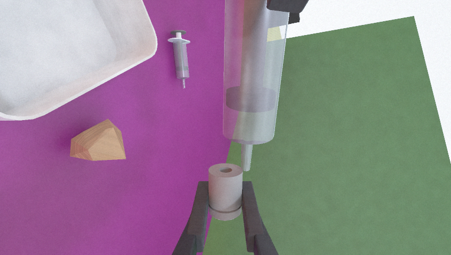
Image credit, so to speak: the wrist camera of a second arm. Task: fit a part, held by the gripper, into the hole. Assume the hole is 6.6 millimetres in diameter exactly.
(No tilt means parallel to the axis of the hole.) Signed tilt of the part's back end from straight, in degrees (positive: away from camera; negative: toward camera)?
-11°

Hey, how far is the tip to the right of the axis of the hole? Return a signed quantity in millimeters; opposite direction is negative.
10.1

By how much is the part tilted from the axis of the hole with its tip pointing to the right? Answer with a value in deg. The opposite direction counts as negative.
-1
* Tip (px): [245, 168]
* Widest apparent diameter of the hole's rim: 13 px
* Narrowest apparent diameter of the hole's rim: 5 px
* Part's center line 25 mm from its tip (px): [248, 122]
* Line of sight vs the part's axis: 56°
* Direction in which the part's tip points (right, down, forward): [-0.02, 0.91, 0.41]
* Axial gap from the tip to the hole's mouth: 1.0 mm
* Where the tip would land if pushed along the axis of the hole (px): [245, 170]
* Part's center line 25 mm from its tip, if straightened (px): [247, 120]
